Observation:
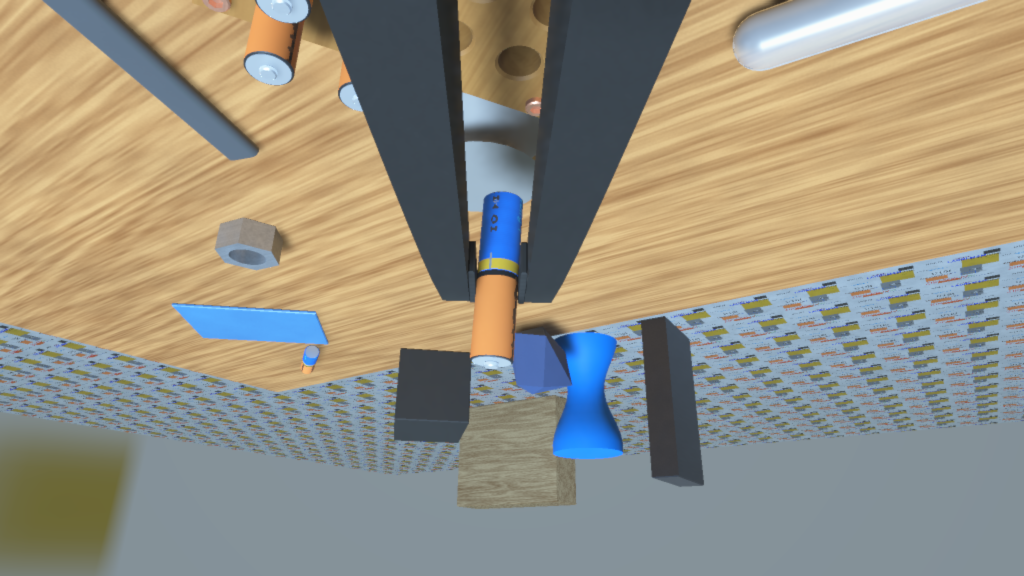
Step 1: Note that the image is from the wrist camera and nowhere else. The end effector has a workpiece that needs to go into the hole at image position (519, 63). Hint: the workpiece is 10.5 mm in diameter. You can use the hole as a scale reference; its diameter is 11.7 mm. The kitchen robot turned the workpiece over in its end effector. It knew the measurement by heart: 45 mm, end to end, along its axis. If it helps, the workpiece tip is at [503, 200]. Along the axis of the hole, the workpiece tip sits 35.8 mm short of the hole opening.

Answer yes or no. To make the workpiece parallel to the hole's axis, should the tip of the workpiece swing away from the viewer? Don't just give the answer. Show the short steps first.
If it were straight, the workpiece would be seen about 59° from end-on
It's seen about 61° from end-on
Its back end leans 61 - 59 = 2° away from the viewer, so its tip points toward the viewer
Final answer: Yes
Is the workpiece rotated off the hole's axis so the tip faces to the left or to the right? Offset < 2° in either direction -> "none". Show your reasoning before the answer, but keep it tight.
Tip at [503, 200]
30 mm back along its center line: [495, 307]
If it were straight, that would be at [501, 305]
The difference has a component of 5.7 px to the left
At about 4.05 px/mm, that's 5.7 / 4.05 = 1.4 mm
Its back end leans asin(1.4 / 30) = 3° that way, so its tip points to the right
Final answer: Right
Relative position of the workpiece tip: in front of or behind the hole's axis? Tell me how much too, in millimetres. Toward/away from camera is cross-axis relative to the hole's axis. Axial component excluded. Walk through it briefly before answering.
Tip at [503, 200], hole at [519, 63]
Gap along the axis ≈ 35.8 mm
Pushed straight in, it lands at [505, 92]
Its miss has a component of 28.7 px away from the viewer
Scale that way ≈ 2.49 px/mm
Offset = 28.7 / 2.49 = 11.5 mm
Final answer: 11.5 mm behind
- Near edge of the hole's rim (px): [519, 47]
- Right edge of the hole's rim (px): [541, 64]
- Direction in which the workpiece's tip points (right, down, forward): [0.06, -0.93, 0.36]
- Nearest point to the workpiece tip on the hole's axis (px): [518, 176]
